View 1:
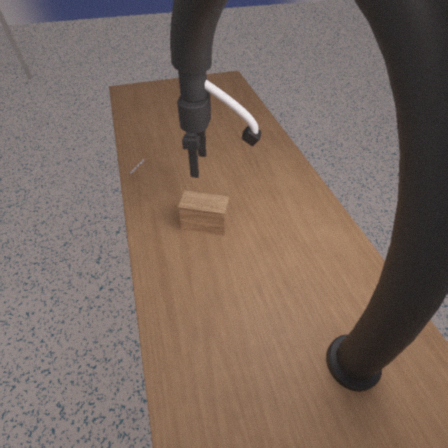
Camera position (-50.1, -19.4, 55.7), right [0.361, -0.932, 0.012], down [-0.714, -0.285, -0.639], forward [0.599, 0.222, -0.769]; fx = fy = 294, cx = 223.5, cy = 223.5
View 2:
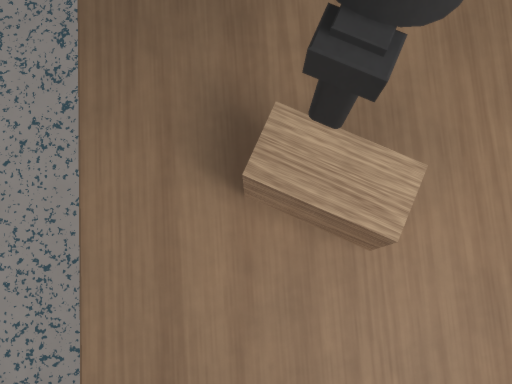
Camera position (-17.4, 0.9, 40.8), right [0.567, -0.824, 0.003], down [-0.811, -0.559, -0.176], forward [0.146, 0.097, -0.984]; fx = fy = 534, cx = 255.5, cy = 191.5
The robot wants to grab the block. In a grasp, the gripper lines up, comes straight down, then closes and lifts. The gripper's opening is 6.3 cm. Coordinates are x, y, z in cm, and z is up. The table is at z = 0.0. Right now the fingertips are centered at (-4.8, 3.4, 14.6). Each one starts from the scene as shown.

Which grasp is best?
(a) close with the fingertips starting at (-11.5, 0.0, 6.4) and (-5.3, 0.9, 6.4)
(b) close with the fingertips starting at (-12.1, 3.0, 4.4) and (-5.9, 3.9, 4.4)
(b)
